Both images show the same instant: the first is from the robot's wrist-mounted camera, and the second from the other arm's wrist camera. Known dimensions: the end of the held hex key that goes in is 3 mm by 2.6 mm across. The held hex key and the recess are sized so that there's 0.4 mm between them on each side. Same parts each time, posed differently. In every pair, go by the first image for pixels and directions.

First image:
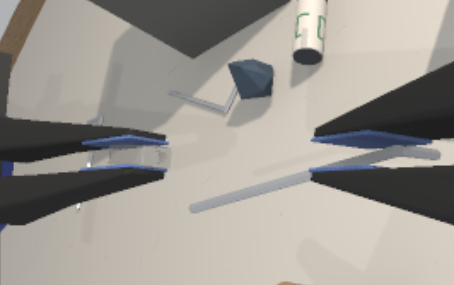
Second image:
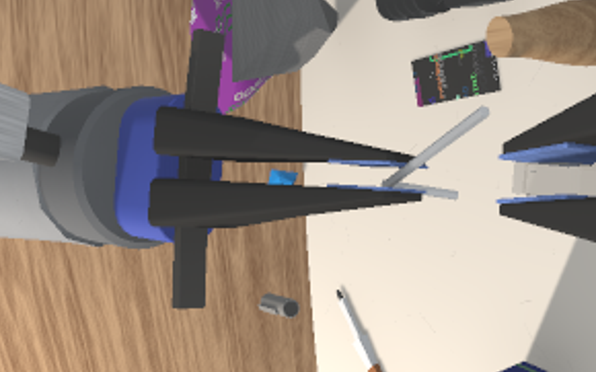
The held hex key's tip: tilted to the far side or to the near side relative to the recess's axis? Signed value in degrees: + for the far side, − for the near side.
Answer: -1
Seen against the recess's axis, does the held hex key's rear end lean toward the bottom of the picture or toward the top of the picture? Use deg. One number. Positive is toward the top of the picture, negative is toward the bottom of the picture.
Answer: 17
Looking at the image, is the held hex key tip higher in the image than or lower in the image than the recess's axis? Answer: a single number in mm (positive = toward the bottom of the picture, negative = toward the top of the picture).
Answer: 14.8

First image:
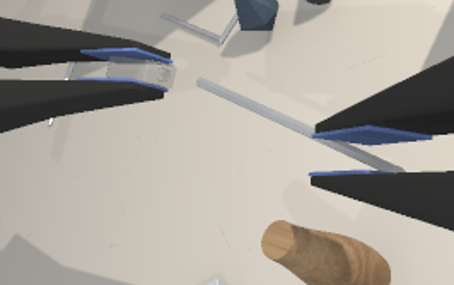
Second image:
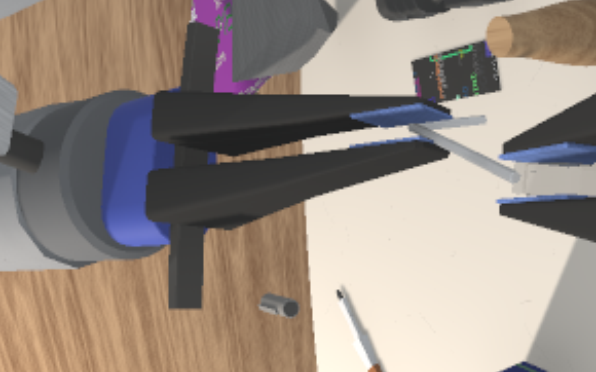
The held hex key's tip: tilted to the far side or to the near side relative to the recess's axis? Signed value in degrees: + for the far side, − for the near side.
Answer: 2
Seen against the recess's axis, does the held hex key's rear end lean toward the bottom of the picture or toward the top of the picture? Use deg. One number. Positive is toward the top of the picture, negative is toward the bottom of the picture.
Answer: -11
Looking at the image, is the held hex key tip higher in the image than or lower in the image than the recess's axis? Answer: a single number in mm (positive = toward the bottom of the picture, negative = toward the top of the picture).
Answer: 0.4

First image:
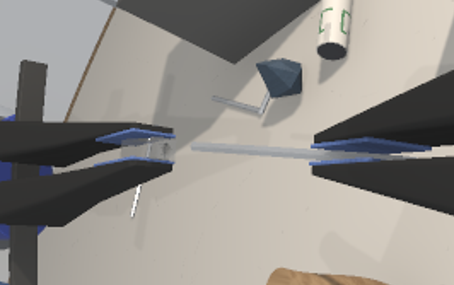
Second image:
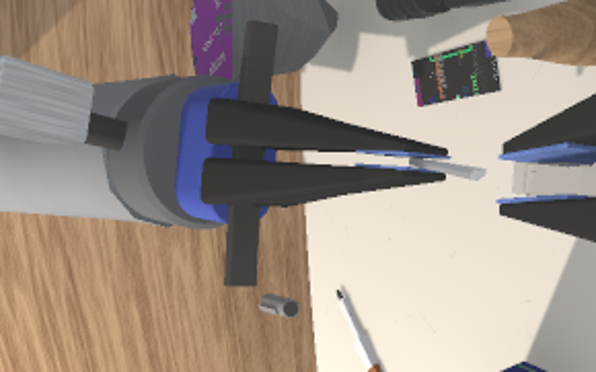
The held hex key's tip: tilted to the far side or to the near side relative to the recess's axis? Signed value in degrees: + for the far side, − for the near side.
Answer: -8
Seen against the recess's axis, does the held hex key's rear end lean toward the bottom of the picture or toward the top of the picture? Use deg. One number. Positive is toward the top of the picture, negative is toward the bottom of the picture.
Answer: -4
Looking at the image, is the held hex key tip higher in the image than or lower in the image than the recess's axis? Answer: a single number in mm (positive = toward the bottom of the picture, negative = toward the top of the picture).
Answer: -0.4

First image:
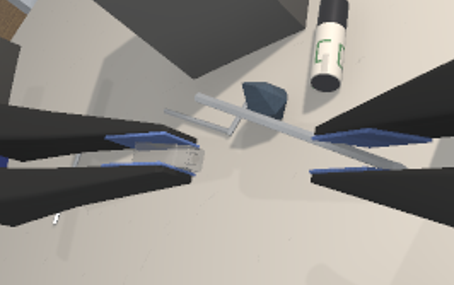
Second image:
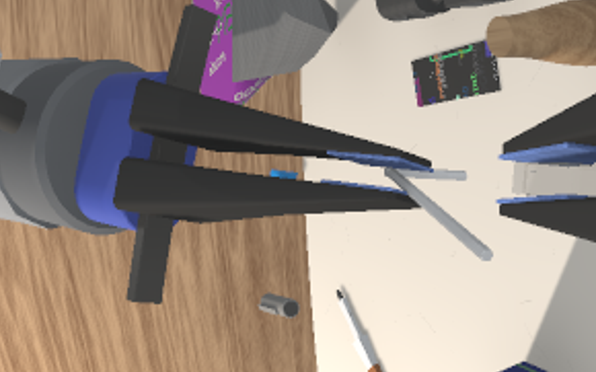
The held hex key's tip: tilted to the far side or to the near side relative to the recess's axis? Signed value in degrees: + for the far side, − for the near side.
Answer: 3
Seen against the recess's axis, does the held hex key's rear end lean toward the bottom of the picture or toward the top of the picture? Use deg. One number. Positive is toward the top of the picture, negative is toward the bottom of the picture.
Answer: -14
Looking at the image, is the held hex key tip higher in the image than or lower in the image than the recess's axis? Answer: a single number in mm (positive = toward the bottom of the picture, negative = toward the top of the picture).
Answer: -18.2

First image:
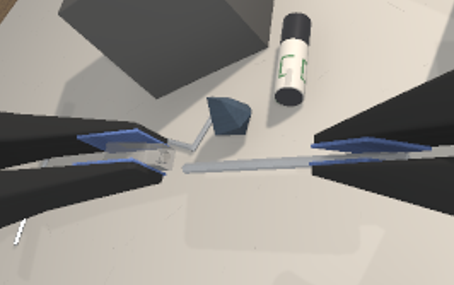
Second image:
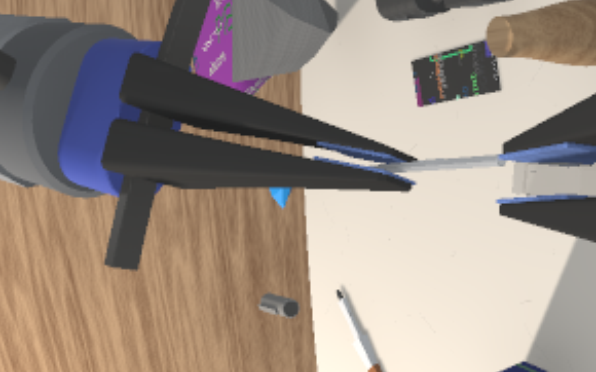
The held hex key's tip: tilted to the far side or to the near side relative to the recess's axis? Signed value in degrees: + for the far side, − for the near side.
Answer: 5
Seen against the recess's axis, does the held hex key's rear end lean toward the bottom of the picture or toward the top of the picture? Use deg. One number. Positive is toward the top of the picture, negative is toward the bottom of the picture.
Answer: 5
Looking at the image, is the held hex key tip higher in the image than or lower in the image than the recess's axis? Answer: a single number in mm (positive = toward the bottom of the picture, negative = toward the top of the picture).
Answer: 3.1

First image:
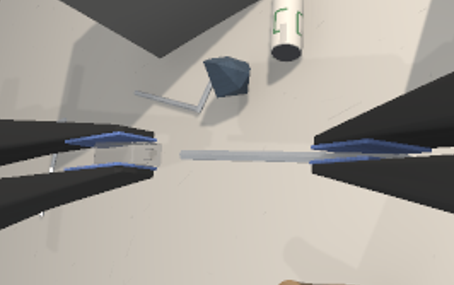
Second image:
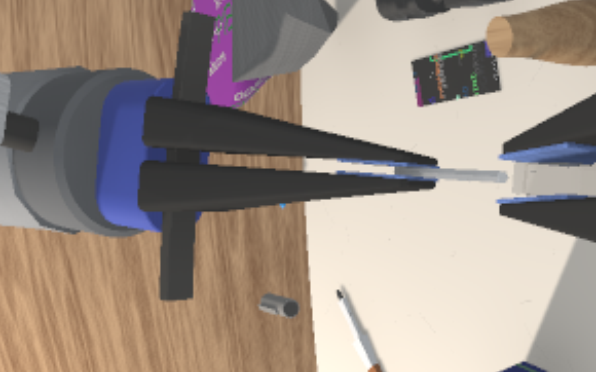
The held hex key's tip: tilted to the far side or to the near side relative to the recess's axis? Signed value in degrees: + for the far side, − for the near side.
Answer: 0
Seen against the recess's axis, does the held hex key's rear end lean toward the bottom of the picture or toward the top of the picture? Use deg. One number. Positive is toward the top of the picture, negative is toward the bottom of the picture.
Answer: 0
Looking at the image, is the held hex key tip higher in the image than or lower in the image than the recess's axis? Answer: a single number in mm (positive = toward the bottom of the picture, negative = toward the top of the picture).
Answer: 0.0
